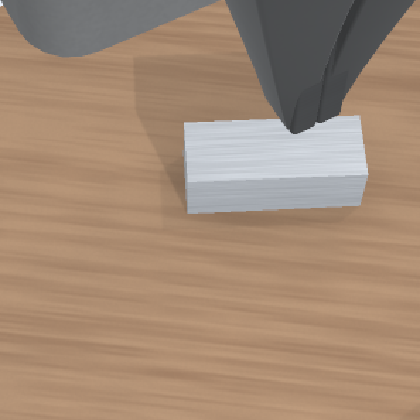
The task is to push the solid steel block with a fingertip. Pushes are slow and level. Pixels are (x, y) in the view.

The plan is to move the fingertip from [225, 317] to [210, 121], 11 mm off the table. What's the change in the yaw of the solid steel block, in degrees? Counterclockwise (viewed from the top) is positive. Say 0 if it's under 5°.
-53
